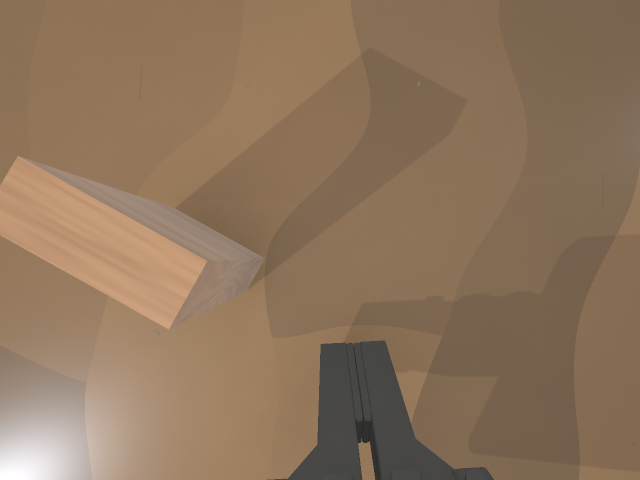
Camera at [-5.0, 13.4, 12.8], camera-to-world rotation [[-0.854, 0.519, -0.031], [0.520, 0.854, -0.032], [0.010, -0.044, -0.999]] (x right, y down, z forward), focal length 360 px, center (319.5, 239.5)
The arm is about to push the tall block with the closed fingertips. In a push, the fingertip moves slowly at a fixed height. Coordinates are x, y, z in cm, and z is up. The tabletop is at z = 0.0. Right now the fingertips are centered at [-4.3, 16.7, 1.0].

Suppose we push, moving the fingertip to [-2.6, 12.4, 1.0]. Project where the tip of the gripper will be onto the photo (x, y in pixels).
[238, 268]

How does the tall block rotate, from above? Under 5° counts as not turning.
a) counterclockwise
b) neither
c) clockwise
b
